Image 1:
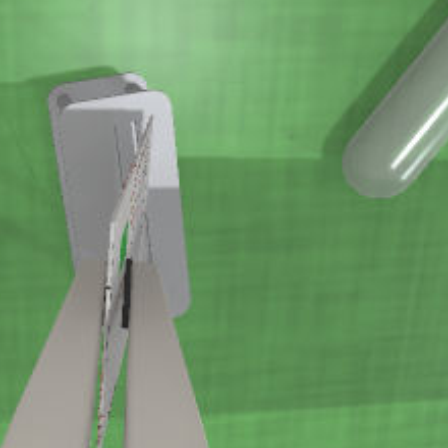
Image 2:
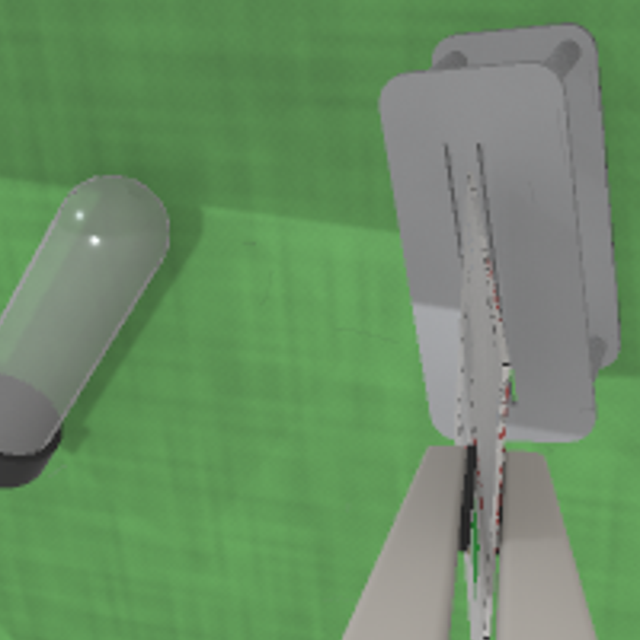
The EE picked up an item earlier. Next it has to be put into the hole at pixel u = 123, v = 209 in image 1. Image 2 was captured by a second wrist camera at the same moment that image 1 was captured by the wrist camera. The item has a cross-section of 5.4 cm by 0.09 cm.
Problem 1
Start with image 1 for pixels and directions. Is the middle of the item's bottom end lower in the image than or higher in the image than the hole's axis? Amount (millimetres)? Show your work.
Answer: Tip at [145, 201], hole at [123, 209]
Gap along the axis ≈ 4.9 mm
Pushed straight in, it lands at [142, 196]
Its miss has a component of 12.5 px toward the top of the picture
Scale that way ≈ 3.04 px/mm
Offset = 12.5 / 3.04 = 4.1 mm
Final answer: higher, 4.1 mm
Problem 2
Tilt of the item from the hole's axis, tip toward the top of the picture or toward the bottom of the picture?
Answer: up
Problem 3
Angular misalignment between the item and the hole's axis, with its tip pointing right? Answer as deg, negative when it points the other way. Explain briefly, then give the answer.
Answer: Tip at [145, 201]
50 mm back along its center line: [126, 270]
If it were straight, that would be at [188, 263]
The difference has a component of 59.7 px left
At about 3.99 px/mm, that's 59.7 / 3.99 = 15.0 mm
Its rear end leans asin(15.0 / 50) = 17° that way, so its tip points right
Final answer: 17
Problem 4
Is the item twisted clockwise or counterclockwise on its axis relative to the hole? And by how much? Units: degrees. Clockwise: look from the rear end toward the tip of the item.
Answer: clockwise, 10 degrees
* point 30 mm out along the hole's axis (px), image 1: [143, 243]
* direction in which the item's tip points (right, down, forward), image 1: [0.16, -0.38, 0.91]
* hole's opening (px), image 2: [498, 281]
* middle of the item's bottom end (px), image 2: [462, 307]
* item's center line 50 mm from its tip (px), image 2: [477, 427]
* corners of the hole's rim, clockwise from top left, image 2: [477, 148], [484, 147], [517, 401], [510, 401]
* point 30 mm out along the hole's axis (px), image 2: [457, 347]
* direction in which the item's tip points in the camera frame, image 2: [-0.02, -0.45, 0.89]
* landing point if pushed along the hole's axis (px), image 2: [469, 297]
